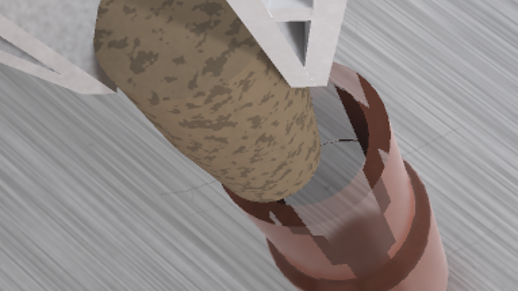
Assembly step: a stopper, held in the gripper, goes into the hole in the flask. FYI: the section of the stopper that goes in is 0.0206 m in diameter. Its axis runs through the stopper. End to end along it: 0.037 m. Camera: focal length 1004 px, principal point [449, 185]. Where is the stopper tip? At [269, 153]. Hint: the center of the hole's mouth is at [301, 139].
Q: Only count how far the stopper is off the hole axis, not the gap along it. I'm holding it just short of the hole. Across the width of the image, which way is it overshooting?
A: To the left.
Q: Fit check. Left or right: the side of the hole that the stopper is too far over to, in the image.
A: Left
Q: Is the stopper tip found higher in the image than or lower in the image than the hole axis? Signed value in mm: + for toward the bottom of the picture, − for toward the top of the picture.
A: 4
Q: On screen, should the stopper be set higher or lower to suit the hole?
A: higher
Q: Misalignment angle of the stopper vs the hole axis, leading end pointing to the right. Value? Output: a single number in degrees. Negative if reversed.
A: 3
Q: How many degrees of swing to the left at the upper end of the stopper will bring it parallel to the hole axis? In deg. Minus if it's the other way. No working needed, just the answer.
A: -3
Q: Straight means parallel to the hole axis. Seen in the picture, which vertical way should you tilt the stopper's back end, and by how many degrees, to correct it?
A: Down, 6°
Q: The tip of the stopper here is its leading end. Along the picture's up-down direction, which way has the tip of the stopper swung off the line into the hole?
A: Downward
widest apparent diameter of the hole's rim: 137 px
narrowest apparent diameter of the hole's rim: 125 px
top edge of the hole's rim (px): [304, 77]
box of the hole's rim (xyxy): [234, 77, 368, 205]
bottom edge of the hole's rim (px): [298, 205]
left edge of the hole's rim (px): [234, 141]
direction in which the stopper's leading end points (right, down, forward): [0.11, 0.40, 0.91]
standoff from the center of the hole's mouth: 6 mm
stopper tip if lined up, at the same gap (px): [293, 126]
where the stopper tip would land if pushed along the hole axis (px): [278, 166]
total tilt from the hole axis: 7°
